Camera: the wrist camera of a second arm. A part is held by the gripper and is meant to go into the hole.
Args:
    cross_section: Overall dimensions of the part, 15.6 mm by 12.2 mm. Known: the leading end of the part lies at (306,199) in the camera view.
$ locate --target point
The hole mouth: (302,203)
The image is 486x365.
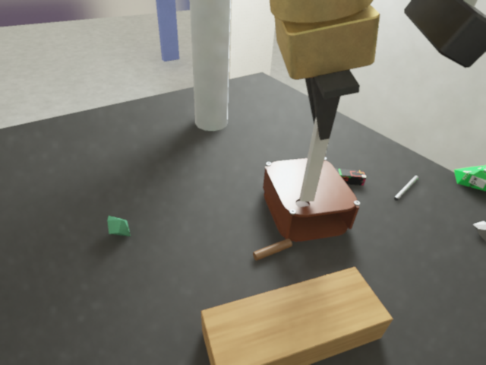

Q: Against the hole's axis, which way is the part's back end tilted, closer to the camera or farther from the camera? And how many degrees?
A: 0°
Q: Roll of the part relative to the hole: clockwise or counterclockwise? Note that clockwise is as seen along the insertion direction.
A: Clockwise
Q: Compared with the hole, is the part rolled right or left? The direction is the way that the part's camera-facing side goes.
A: Left
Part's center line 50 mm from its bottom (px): (315,159)
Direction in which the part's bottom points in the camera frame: [-0.05, 0.78, 0.62]
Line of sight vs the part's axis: 50°
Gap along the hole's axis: 5.8 mm
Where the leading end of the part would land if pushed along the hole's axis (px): (305,203)
